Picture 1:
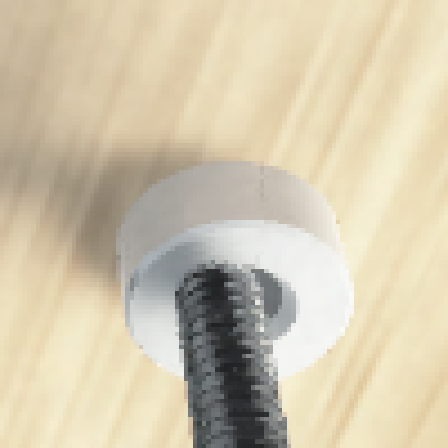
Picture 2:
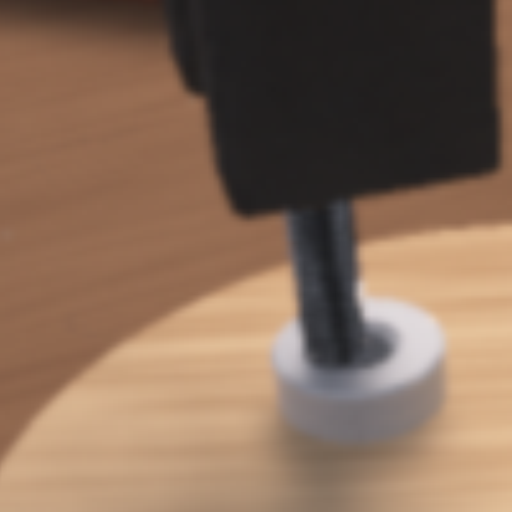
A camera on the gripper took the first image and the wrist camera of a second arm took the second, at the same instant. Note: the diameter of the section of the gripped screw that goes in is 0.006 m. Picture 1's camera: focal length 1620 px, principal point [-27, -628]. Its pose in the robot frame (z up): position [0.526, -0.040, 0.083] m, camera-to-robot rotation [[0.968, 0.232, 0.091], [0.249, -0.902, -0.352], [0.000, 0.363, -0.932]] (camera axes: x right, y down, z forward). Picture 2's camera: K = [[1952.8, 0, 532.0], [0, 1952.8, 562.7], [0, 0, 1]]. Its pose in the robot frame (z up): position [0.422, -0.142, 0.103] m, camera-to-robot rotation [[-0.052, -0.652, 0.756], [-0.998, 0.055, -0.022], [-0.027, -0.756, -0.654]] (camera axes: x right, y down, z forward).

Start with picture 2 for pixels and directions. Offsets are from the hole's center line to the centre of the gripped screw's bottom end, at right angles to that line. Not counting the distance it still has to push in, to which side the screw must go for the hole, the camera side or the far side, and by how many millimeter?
To the far side, 2.1 mm.
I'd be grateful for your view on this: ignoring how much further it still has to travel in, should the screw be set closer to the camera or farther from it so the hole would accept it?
farther
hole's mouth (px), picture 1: [238, 309]
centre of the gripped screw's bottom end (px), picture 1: [217, 292]
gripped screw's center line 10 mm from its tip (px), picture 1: [240, 437]
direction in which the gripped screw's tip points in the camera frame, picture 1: [0.00, -0.36, 0.93]
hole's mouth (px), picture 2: [358, 343]
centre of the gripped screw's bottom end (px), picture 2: [335, 353]
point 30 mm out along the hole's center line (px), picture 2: [325, 31]
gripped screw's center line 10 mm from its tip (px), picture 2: [324, 256]
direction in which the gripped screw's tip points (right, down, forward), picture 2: [0.03, 0.76, 0.65]
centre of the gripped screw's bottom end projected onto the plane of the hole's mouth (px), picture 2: [336, 359]
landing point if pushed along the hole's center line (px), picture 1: [216, 284]
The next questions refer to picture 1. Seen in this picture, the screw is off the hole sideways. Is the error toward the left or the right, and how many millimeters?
Toward the left, 1.2 mm
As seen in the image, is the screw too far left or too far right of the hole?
Too far left
